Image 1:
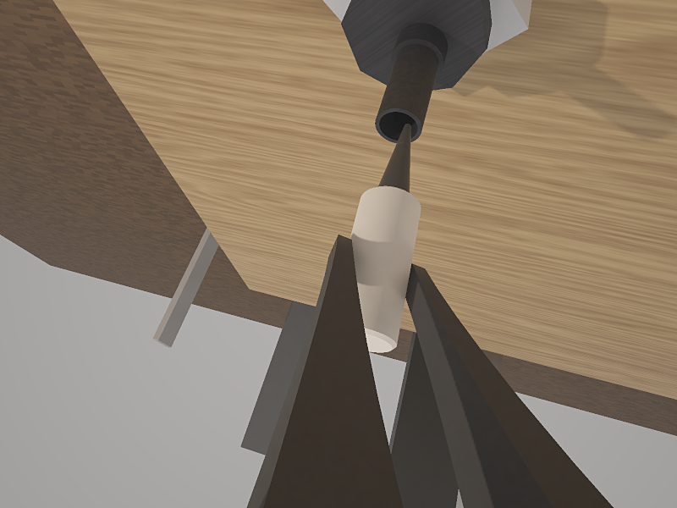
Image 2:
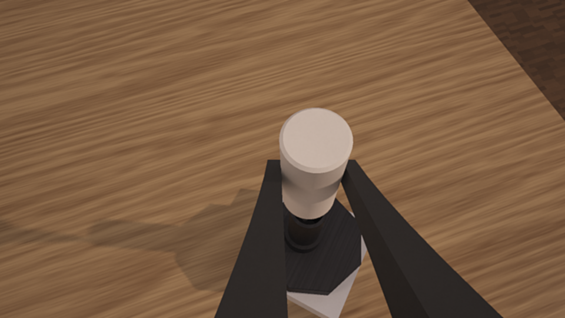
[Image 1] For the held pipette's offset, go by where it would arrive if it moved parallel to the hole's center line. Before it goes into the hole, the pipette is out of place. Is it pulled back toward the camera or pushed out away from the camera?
Pulled back

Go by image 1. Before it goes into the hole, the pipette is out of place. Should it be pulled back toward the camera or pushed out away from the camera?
Pushed out

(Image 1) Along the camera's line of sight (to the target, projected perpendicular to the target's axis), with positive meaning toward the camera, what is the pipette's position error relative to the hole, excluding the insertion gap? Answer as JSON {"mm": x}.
{"mm": 4.5}

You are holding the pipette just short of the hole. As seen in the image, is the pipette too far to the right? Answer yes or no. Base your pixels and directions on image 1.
Yes

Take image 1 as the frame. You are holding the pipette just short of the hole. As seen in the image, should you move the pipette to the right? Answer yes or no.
No

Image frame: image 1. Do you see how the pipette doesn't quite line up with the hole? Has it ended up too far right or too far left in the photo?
It's ended up too far right.

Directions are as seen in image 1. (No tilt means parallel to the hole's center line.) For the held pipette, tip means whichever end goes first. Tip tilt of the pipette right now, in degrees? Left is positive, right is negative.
+2.3°

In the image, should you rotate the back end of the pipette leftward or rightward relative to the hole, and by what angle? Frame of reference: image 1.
Leftward, 2.3°

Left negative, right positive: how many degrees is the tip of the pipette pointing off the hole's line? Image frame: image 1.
-2.3°
